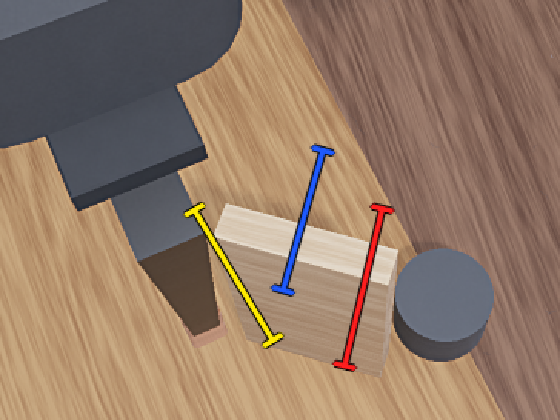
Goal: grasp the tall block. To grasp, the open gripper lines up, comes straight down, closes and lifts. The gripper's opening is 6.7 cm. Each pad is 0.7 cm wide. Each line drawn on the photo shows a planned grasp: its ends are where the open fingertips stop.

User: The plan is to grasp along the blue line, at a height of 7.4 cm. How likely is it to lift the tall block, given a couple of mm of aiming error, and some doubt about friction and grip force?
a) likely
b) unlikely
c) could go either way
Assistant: b
